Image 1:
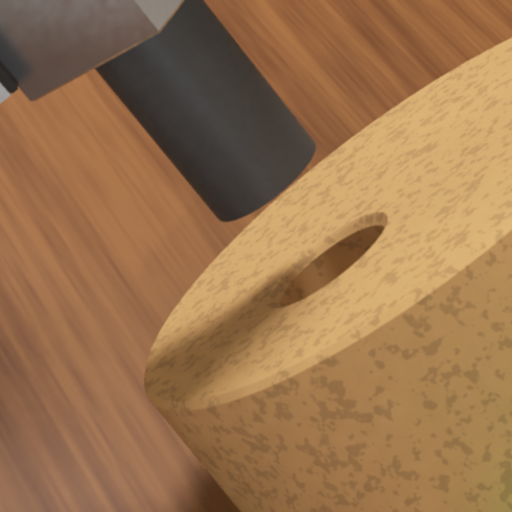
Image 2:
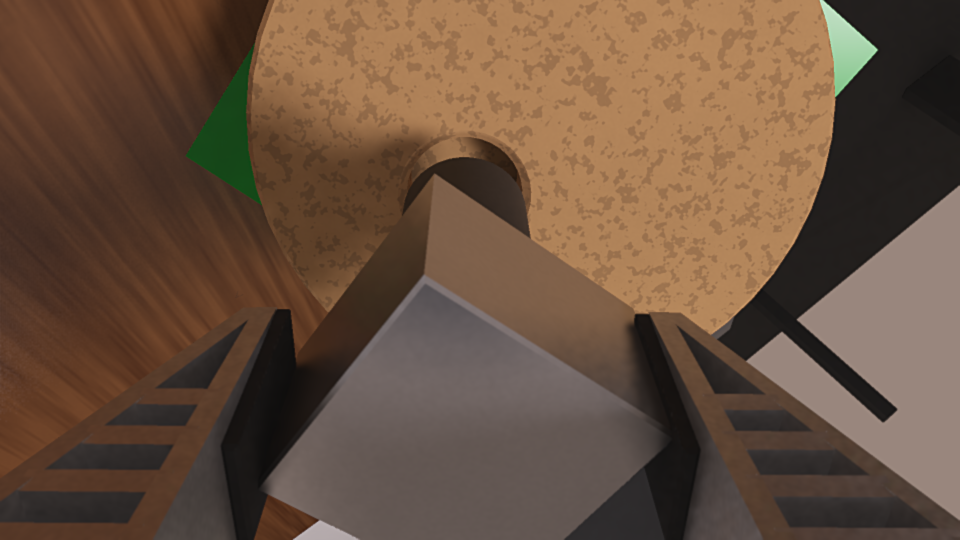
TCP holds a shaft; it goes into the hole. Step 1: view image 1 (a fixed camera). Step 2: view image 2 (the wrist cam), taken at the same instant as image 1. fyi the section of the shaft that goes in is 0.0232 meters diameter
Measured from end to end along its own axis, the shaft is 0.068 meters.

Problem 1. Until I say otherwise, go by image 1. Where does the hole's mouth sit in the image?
(326, 259)
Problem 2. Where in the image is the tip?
(266, 180)
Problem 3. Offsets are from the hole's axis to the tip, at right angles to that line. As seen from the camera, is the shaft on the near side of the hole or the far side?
far
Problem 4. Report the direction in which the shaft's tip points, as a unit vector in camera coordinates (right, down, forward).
[0.61, 0.73, 0.31]
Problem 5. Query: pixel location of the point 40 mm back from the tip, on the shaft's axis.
(134, 16)
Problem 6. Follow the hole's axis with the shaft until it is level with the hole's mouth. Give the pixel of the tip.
(325, 256)
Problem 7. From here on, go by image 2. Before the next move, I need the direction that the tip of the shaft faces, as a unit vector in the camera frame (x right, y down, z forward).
[-0.01, -0.47, 0.88]
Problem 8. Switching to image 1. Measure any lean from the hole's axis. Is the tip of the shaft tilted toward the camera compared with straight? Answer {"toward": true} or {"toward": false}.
{"toward": false}
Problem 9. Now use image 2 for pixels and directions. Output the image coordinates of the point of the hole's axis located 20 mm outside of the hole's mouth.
(465, 228)
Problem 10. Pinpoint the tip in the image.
(464, 215)
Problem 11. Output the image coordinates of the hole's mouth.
(464, 196)
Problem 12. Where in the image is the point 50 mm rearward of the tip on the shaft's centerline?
(463, 370)
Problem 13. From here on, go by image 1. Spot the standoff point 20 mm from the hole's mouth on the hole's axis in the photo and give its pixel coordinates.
(263, 177)
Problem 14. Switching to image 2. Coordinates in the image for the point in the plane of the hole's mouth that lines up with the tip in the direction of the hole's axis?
(464, 186)
